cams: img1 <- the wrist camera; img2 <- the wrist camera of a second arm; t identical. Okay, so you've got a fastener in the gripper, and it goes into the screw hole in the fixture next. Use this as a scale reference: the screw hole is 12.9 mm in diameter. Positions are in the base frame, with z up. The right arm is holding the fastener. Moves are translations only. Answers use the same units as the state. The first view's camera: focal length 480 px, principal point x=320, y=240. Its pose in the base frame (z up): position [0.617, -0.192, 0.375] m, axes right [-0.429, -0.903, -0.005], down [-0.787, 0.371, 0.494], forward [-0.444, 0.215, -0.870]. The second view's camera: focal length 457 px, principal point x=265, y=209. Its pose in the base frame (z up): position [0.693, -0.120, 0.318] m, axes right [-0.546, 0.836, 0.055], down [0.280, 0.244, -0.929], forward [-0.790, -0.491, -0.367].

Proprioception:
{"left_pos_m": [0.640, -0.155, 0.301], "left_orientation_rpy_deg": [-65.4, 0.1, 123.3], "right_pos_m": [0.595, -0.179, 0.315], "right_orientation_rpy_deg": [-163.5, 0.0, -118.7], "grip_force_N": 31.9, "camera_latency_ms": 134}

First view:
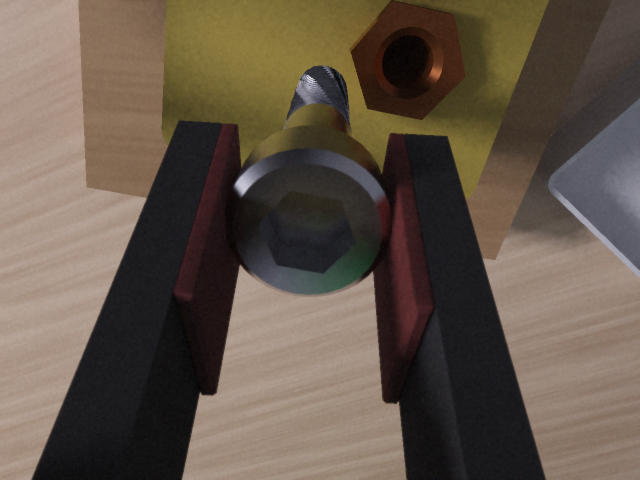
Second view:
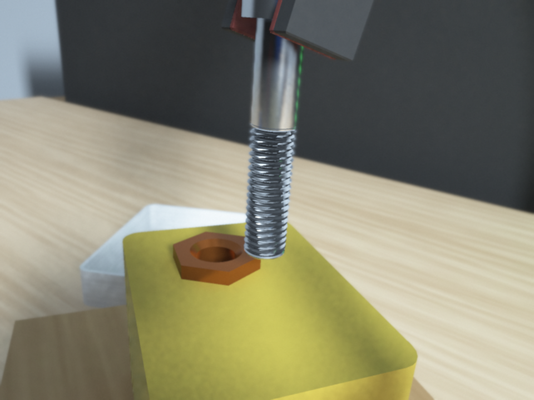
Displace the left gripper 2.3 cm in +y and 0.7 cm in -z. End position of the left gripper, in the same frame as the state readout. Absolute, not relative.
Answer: [0.640, -0.132, 0.294]
